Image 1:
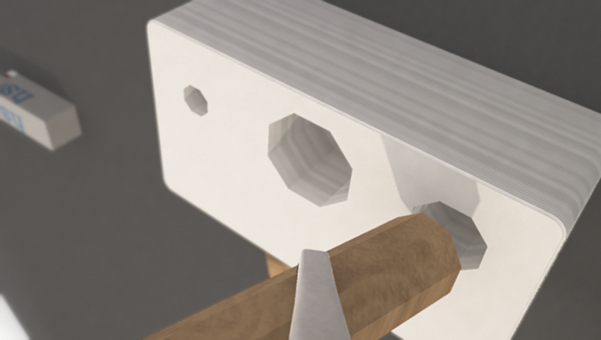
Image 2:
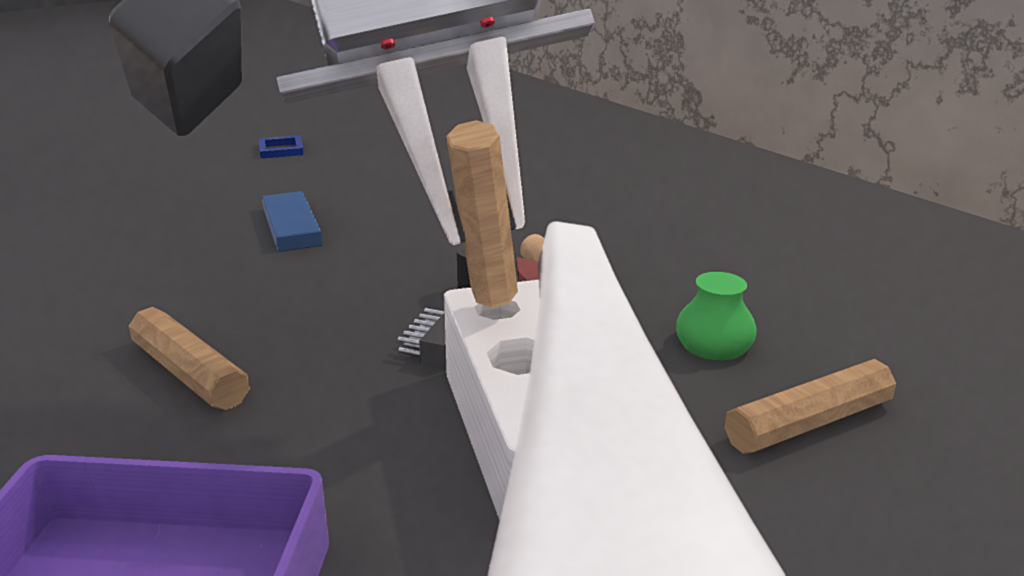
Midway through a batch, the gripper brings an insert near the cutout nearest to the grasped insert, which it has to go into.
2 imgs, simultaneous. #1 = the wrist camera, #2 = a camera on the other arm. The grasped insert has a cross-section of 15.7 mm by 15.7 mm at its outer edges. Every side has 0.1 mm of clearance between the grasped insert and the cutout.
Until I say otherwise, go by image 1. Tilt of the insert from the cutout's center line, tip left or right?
Right

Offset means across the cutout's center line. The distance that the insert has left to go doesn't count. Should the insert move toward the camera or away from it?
away

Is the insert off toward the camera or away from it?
toward

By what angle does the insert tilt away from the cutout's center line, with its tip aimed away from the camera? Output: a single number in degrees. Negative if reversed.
6.1

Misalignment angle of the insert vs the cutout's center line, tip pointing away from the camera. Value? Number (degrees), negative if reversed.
6.1
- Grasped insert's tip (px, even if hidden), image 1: (425, 252)
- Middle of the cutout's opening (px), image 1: (445, 237)
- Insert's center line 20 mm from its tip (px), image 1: (351, 294)
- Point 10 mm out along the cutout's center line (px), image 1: (421, 268)
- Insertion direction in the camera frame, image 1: [0.60, -0.51, 0.62]
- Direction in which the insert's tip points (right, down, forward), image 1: [0.75, -0.27, 0.61]
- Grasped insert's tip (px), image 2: (495, 292)
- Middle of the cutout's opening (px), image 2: (497, 308)
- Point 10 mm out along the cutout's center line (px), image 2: (497, 284)
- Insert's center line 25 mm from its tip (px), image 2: (487, 239)
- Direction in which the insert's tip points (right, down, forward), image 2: [0.10, 0.74, 0.67]
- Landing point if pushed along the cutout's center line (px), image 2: (495, 310)
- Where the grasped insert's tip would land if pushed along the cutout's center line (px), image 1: (442, 231)
